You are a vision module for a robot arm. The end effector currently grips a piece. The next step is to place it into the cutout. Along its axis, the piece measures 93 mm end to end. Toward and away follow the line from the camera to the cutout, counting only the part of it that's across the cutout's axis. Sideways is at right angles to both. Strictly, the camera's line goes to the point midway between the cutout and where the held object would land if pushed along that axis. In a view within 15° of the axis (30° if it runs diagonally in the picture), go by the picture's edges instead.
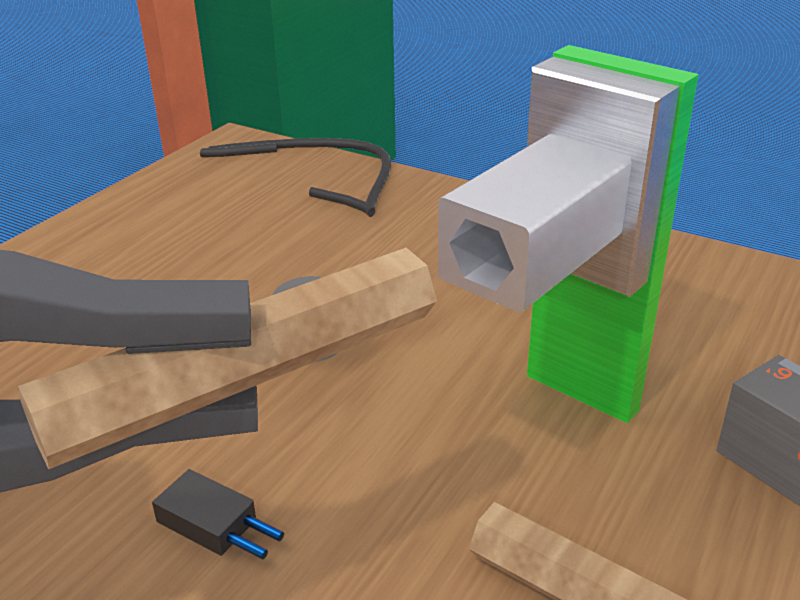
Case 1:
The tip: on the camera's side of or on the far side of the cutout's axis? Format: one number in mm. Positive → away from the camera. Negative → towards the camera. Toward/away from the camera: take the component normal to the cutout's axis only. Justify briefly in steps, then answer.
Tip at [415, 282], cutout at [480, 255]
Gap along the axis ≈ 23.4 mm
Pushed straight in, it lands at [471, 245]
Its miss has a component of 2.1 px away from the camera
Scale that way ≈ 2.68 px/mm
Offset = 2.1 / 2.68 = 0.8 mm
Answer: +0.8

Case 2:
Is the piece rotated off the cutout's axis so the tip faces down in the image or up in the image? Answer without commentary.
Down

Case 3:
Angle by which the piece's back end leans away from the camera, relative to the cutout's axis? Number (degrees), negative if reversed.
+11

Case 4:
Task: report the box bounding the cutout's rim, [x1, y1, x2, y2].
[450, 220, 512, 289]

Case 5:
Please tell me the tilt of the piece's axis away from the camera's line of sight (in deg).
62
